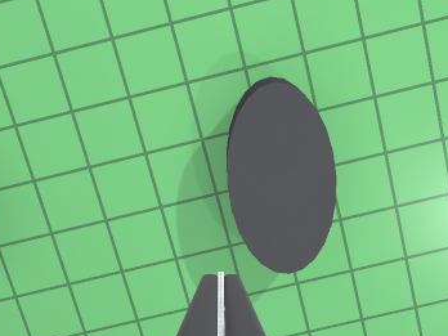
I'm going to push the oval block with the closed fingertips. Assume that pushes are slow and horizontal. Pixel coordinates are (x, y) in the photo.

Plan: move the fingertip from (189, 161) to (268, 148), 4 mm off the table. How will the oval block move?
It slides, and turns clockwise by about 20° (seen from above).
